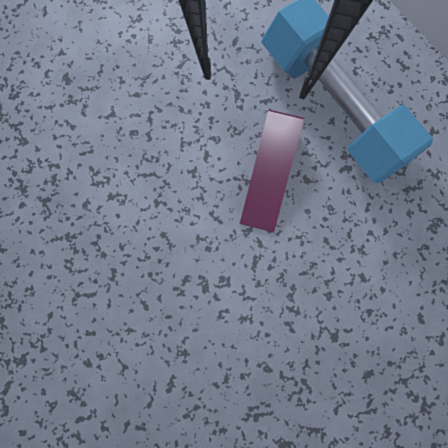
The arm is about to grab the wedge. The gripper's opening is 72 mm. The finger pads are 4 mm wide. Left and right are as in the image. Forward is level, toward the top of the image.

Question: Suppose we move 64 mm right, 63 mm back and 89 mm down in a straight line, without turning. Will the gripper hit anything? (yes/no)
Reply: no
